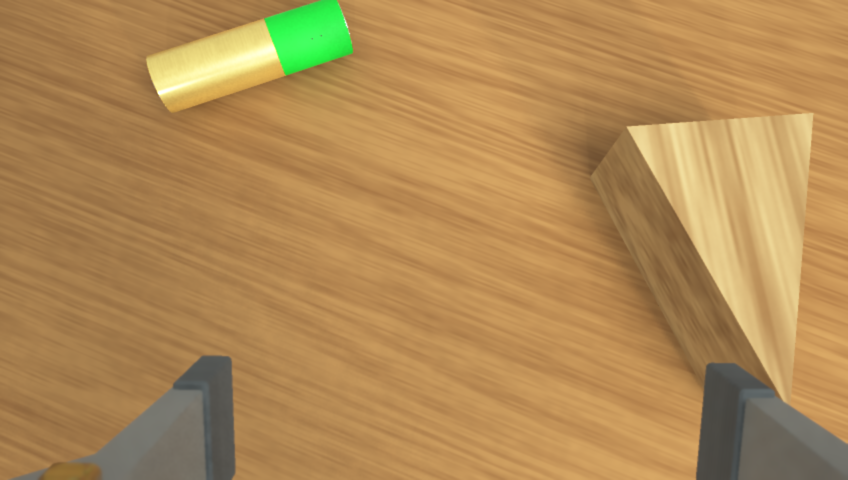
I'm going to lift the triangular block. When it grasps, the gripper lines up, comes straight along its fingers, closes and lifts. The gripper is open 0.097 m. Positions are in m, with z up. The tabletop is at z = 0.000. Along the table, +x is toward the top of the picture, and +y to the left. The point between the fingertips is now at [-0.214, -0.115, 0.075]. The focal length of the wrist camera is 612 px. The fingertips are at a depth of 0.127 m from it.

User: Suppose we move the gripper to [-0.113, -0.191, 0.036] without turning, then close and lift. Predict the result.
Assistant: It slips out of the fingers as they lift.
